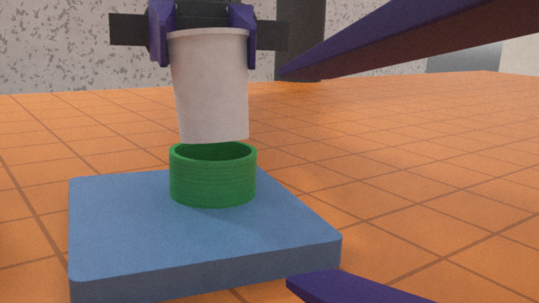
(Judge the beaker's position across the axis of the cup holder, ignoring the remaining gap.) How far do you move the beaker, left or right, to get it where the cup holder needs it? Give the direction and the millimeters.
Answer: 0.7 mm left
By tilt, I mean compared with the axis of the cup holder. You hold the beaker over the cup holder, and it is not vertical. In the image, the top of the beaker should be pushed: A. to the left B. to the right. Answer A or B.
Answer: B
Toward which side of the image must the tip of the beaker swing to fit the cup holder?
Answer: Left
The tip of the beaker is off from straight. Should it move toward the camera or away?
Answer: away
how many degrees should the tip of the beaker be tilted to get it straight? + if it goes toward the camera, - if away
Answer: -10°
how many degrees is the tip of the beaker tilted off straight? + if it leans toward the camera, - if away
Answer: +10°
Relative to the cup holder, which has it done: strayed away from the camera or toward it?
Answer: toward
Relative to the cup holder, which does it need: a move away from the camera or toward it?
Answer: away
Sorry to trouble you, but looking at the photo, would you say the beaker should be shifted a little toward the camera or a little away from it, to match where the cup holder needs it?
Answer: away
